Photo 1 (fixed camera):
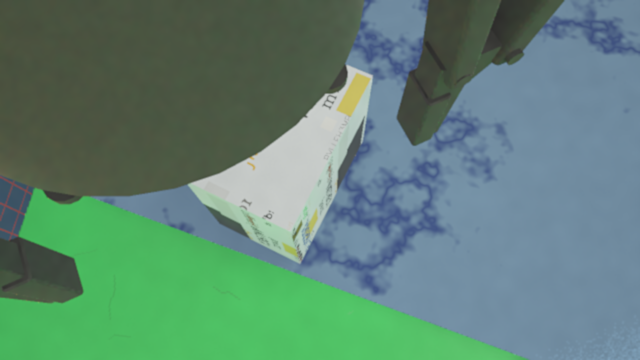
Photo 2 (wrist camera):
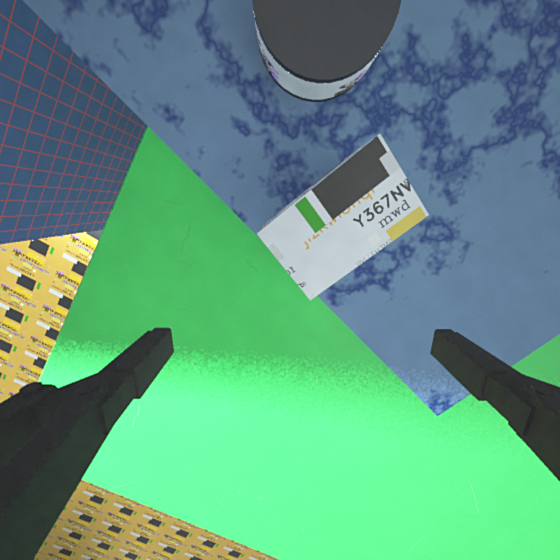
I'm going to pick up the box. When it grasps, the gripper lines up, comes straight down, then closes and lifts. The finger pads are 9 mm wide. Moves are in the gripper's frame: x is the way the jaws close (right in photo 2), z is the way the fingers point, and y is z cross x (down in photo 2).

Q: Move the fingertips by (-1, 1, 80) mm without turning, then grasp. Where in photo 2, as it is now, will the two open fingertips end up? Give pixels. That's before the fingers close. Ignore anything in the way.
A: (217, 285) and (366, 285)

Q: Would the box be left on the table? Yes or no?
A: Yes

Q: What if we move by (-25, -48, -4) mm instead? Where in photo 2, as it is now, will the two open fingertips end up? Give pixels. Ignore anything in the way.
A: (80, 221) and (390, 223)

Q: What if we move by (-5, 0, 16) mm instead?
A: (176, 323) and (402, 324)
